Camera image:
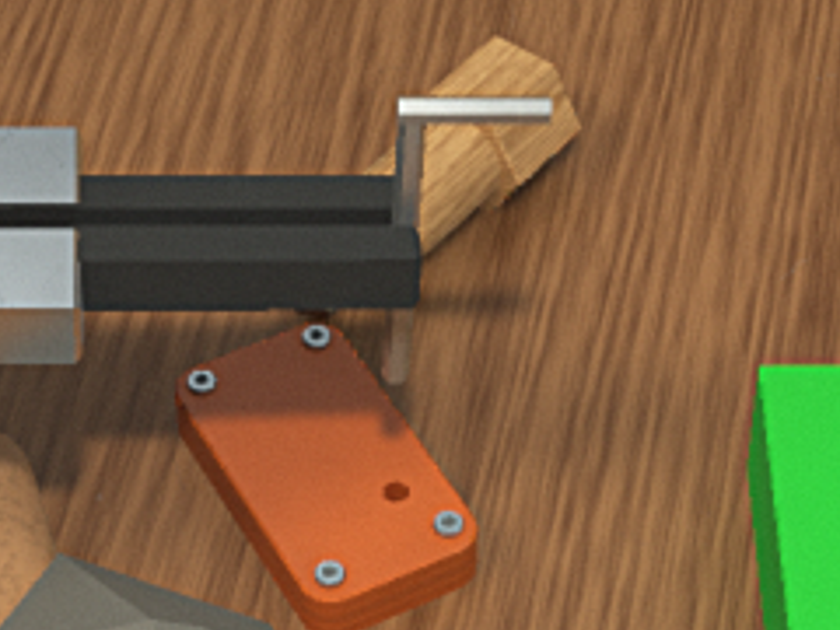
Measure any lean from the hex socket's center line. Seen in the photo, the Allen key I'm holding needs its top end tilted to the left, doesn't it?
Yes
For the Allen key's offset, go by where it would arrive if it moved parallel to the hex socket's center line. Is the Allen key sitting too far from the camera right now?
No
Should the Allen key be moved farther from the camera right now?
Yes
